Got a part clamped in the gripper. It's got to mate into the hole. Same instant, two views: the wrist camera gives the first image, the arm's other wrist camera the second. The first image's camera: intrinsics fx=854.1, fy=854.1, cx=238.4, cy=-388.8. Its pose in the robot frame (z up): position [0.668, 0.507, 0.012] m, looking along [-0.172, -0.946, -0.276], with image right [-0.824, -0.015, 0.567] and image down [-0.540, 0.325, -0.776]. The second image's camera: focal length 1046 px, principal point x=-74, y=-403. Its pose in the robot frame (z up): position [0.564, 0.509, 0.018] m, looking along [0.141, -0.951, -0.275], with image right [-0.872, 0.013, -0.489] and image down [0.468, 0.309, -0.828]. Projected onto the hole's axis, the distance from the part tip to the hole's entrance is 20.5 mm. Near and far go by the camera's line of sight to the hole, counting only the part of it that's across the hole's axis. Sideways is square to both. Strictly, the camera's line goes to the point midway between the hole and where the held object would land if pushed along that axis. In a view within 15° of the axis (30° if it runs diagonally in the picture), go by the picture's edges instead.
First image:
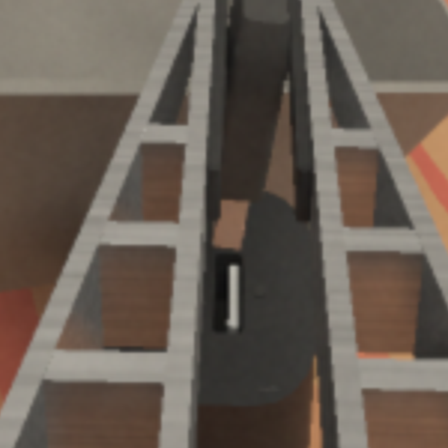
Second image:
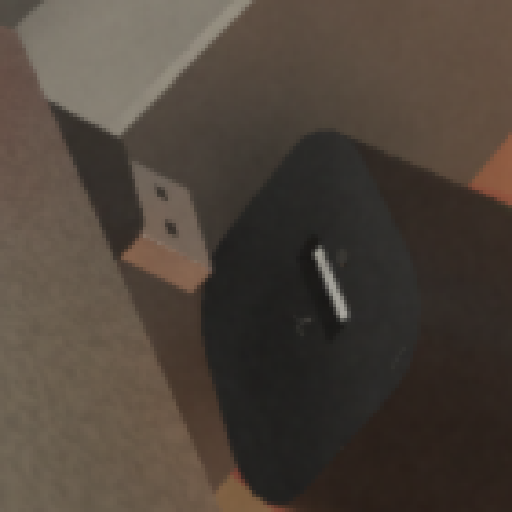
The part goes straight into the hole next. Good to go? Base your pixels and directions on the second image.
Not yet. Swing the part's rear end 4° toward the bottom of the picture and 5° further from the camera, pivoting on its tip. Move the part 1 mm toward the top of the picture. Then push it straight in.
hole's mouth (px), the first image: x=228, y=292
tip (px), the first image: x=227, y=210
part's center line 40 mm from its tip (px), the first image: x=260, y=23
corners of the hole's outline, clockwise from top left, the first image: x=215, y=253, x=243, y=254, x=242, y=333, x=212, y=332
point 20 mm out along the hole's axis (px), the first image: x=229, y=209
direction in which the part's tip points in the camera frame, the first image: [-0.13, 0.93, 0.34]
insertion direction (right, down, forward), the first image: [-0.02, 0.95, 0.32]
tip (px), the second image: x=190, y=239
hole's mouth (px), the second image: x=321, y=285
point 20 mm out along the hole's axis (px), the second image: x=193, y=234
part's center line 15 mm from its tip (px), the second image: x=96, y=192
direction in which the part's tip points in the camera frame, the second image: [0.83, 0.52, 0.19]
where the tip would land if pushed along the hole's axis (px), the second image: x=322, y=291
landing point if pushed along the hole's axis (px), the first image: x=226, y=296
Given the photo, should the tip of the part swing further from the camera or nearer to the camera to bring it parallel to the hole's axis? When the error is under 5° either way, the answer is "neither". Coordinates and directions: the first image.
neither
